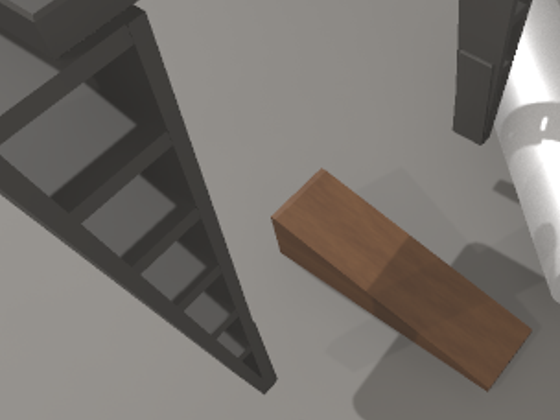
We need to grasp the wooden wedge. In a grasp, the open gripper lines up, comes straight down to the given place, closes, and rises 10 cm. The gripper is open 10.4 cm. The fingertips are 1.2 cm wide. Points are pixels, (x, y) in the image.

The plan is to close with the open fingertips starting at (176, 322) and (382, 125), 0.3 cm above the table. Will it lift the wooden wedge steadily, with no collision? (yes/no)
no
